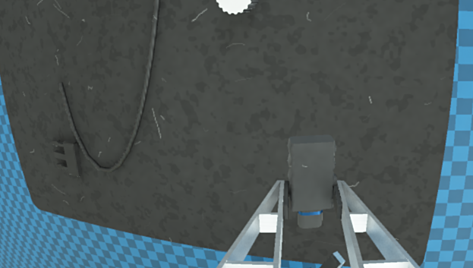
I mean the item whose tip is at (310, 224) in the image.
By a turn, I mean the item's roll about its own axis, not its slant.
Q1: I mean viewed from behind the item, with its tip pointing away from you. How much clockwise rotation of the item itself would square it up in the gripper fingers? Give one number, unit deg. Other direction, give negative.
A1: 9

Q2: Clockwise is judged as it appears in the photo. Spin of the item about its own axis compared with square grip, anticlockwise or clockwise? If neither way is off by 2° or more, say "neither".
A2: Anticlockwise

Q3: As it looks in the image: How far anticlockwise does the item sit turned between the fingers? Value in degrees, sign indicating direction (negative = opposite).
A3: 9
